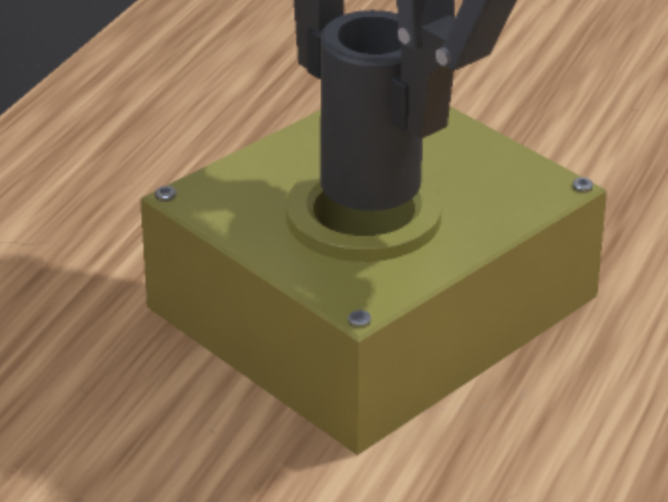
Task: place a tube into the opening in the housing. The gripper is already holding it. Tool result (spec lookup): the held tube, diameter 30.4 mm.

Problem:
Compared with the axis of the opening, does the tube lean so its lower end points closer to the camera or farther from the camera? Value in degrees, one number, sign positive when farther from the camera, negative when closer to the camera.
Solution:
2
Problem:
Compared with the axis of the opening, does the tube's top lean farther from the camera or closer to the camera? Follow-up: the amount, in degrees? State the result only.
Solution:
Closer, 2 degrees
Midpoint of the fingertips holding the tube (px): [371, 94]
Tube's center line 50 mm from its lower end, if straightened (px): [372, 36]
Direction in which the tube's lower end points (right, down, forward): [-0.06, 0.84, 0.54]
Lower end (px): [370, 180]
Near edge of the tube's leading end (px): [370, 210]
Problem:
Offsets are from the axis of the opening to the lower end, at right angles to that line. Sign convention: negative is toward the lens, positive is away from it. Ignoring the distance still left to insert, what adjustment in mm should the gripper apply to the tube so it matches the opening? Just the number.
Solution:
-2
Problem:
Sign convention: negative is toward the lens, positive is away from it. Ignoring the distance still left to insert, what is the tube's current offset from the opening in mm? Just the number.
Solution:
2
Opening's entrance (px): [364, 202]
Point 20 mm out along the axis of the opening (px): [365, 146]
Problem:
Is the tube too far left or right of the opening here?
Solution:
right
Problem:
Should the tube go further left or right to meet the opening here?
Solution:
left
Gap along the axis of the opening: 7 mm
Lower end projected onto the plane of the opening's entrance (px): [370, 199]
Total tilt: 2 degrees
